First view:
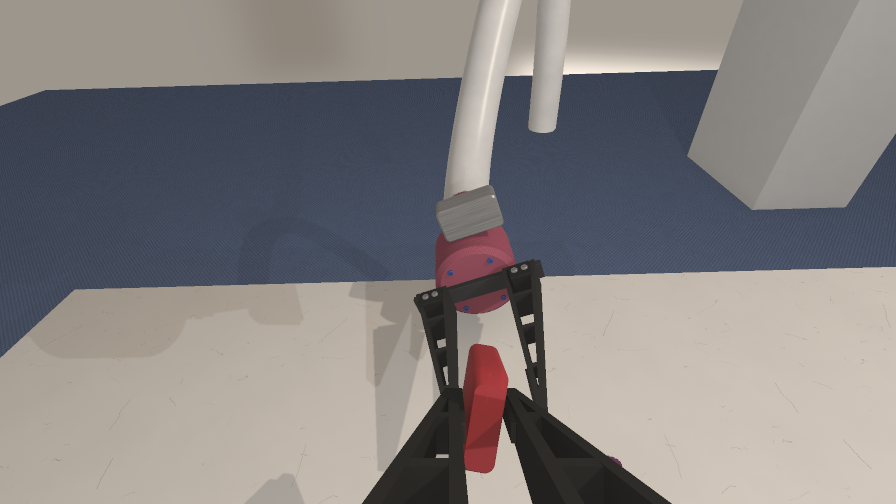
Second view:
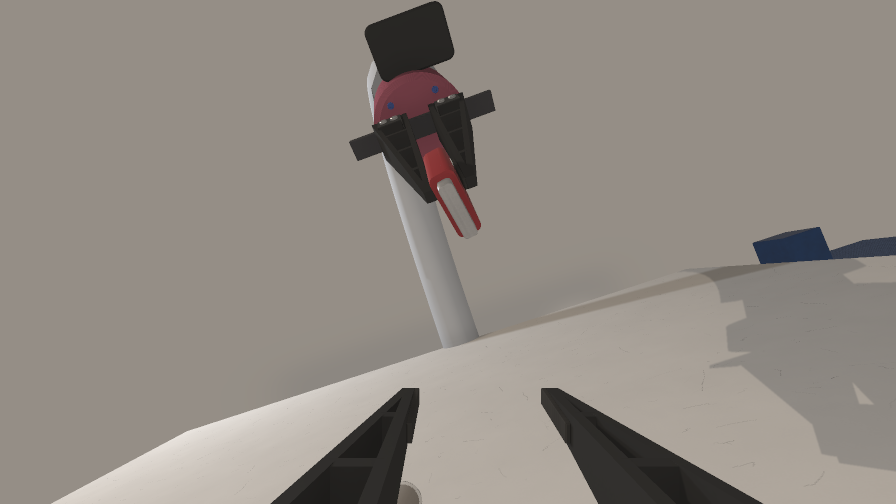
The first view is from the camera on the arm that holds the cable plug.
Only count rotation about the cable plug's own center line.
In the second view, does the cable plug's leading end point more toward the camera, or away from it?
toward

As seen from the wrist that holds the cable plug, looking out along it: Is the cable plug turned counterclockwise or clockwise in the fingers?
clockwise

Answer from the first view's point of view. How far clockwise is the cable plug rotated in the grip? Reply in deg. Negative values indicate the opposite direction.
9

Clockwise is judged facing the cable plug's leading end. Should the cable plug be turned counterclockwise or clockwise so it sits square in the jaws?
clockwise
